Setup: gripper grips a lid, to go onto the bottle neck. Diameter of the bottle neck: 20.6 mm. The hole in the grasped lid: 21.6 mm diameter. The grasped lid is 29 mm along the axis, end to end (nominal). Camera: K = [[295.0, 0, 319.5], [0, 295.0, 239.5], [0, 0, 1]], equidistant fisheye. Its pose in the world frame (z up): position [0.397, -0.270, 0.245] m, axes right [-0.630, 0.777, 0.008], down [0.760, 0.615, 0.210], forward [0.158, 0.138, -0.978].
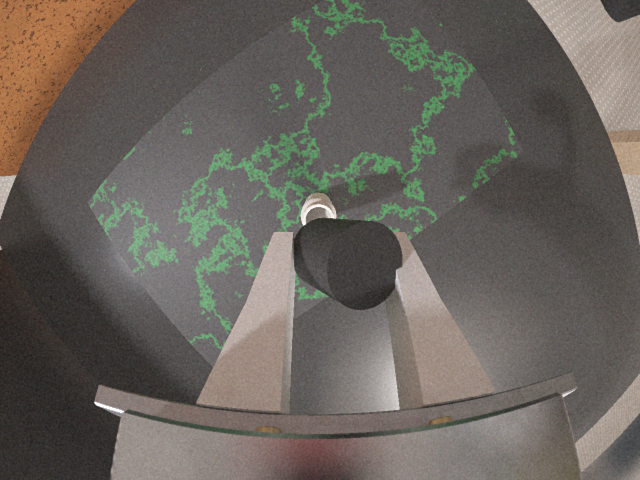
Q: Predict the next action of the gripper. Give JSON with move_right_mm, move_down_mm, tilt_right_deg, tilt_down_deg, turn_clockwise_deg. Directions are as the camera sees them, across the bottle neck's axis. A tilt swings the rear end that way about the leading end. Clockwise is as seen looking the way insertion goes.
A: {"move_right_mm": -1.4, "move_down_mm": 0.3, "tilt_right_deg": -24, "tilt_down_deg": 5, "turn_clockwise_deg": 0}
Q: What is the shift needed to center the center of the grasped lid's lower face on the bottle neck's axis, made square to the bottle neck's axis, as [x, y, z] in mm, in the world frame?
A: [1.2, -0.9, 0.0]
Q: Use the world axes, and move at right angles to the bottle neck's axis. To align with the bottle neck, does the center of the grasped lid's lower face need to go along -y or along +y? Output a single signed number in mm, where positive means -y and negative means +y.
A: +0.9
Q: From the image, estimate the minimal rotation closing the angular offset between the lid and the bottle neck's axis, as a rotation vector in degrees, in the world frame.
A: [15, 19, 0]
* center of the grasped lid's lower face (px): [323, 252]
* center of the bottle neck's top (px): [318, 220]
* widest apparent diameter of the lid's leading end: 69 px
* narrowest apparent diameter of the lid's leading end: 62 px
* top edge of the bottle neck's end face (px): [318, 204]
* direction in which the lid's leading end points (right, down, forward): [-0.41, -0.10, 0.90]
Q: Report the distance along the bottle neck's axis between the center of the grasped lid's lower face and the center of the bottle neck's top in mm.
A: Unclear from nearly end-on: roughly 76 to 96 mm. A side view would settle it.
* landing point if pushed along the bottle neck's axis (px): [320, 219]
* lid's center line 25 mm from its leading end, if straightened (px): [325, 274]
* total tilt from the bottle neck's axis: 25°
